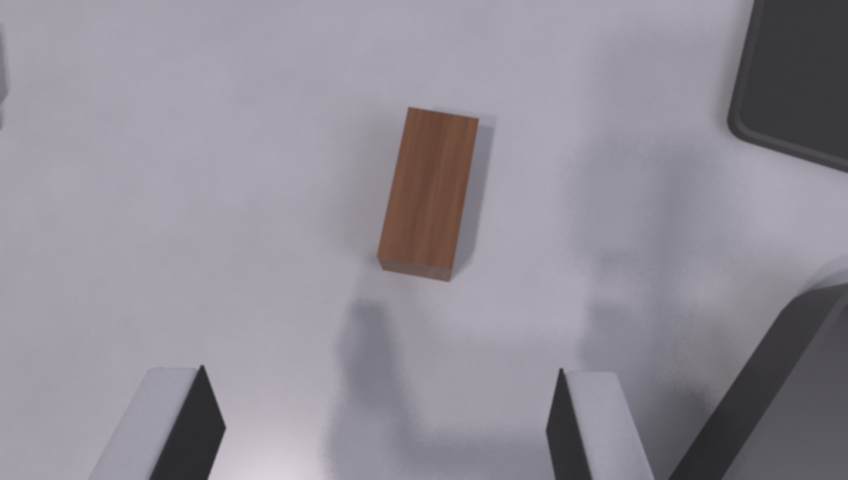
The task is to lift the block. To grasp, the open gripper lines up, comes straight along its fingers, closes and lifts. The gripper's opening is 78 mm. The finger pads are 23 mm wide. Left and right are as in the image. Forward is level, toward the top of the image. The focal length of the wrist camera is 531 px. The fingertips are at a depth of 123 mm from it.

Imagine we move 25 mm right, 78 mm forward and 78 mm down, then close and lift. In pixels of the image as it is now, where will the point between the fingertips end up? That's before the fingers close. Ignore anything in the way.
[463, 192]

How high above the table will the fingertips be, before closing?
12 mm

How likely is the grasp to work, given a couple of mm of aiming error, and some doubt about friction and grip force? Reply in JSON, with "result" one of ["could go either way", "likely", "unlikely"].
{"result": "likely"}
